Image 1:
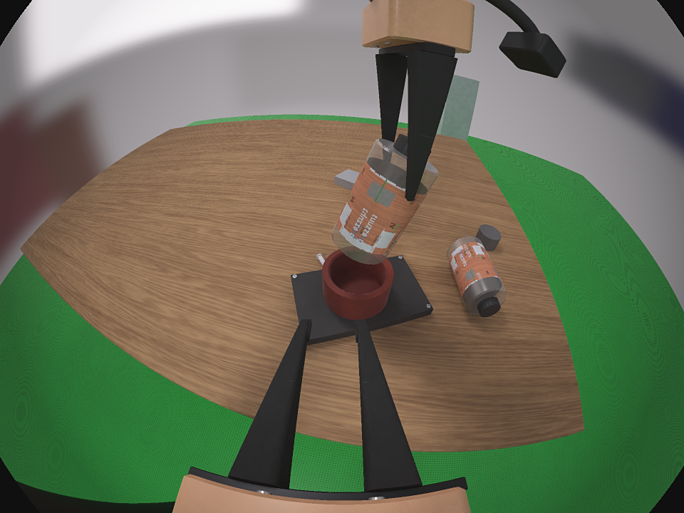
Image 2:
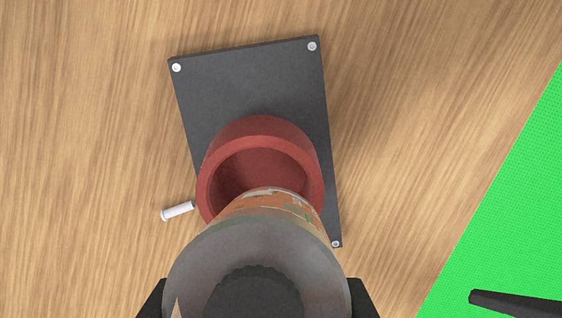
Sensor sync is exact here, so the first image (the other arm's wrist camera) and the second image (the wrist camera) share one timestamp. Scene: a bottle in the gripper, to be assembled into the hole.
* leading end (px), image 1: (359, 244)
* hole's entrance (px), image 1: (358, 270)
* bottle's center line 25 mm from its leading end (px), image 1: (369, 225)
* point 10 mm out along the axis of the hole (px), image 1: (358, 264)
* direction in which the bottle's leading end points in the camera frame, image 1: [-0.38, 0.72, 0.58]
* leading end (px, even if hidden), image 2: (269, 240)
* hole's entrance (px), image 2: (260, 195)
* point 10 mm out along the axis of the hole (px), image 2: (259, 203)
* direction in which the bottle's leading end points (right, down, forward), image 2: [0.02, -0.03, 1.00]
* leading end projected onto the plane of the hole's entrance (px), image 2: (270, 200)
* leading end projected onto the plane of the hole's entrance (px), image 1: (356, 274)
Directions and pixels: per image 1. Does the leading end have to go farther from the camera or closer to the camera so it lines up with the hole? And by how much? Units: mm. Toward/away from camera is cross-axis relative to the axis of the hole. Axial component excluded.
7.0 mm farther
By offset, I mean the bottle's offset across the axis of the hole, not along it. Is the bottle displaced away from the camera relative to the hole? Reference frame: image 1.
No
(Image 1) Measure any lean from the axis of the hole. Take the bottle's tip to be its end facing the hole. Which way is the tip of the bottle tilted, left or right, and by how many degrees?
Left, 20 degrees
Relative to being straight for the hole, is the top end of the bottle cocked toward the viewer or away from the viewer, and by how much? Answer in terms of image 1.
Away from the viewer, 7°
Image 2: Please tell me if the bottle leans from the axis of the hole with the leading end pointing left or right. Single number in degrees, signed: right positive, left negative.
3
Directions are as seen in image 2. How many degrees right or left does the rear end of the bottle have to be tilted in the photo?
3° right.
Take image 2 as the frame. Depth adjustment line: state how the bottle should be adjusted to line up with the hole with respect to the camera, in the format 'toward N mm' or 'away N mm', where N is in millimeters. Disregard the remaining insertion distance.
toward 3.3 mm
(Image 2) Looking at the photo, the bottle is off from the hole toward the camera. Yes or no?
No
